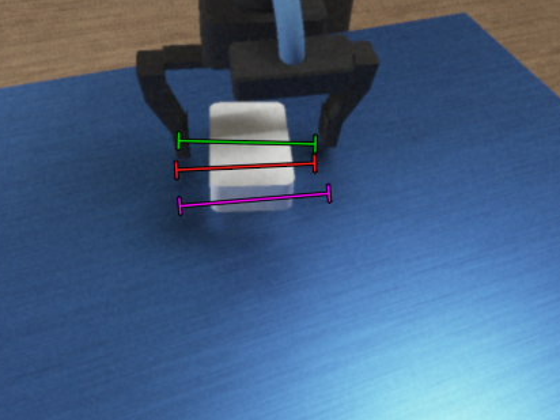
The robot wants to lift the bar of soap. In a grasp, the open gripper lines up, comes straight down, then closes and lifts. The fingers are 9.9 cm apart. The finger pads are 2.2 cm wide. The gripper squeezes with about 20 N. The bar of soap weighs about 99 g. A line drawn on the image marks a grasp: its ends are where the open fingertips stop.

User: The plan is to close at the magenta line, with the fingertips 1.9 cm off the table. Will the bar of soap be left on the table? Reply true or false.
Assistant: true
